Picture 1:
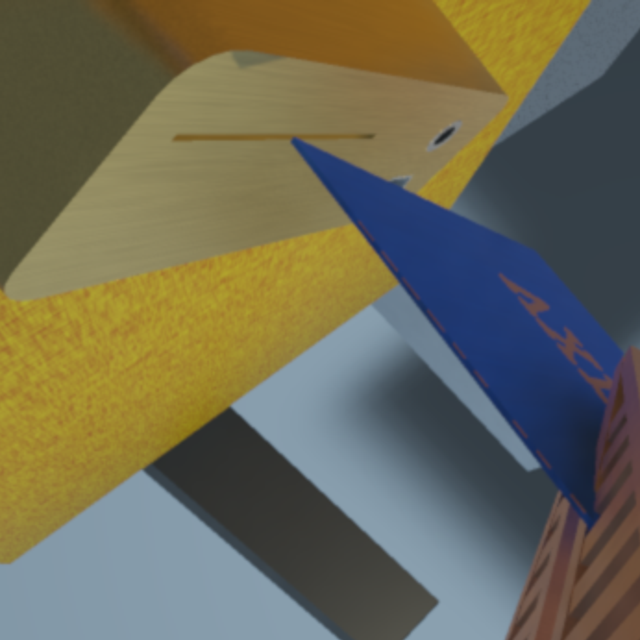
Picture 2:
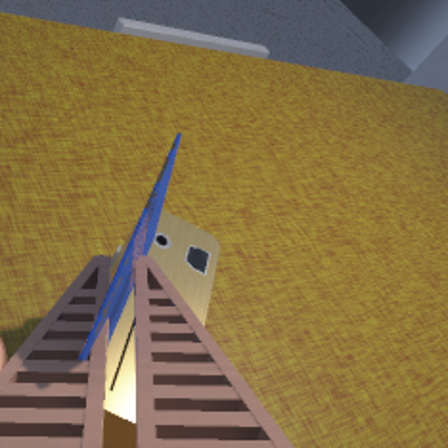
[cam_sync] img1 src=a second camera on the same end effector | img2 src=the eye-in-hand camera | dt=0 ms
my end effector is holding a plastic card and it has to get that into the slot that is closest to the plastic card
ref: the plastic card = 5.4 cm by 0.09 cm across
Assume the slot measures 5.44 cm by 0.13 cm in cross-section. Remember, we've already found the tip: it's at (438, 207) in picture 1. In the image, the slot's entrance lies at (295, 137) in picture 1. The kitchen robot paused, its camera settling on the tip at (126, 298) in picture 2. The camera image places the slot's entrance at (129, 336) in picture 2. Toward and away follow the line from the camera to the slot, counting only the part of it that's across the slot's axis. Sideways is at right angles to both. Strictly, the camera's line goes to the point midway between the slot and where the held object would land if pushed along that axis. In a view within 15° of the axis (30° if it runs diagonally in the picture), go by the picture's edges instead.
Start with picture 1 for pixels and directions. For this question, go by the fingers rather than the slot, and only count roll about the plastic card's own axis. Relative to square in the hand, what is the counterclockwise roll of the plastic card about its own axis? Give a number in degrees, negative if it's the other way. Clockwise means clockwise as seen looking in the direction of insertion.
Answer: -22
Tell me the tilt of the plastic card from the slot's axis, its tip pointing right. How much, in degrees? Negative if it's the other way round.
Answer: 2
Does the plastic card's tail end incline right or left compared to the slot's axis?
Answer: Left
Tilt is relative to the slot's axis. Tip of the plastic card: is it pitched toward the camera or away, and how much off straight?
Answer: Away, 33°
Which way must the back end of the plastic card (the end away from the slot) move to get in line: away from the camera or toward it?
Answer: Away from the camera
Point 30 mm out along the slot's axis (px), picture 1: (431, 287)
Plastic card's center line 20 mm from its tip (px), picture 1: (505, 288)
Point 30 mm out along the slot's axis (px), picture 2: (157, 300)
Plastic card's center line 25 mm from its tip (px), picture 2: (127, 288)
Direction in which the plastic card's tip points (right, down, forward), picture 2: [-0.01, 0.18, 0.98]
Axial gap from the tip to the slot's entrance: 21.3 mm
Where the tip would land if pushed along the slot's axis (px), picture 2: (109, 324)
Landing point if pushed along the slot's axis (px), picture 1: (340, 93)
